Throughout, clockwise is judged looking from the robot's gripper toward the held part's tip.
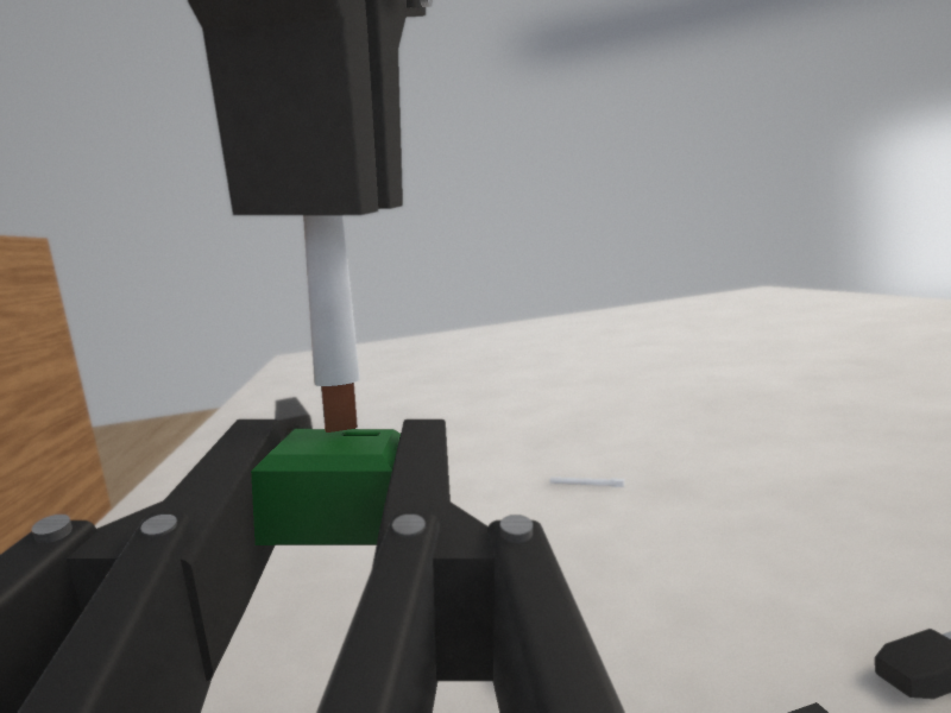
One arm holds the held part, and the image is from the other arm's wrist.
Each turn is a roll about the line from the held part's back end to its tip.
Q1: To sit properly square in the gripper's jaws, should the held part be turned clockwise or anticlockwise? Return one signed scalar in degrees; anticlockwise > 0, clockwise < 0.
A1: -30.1
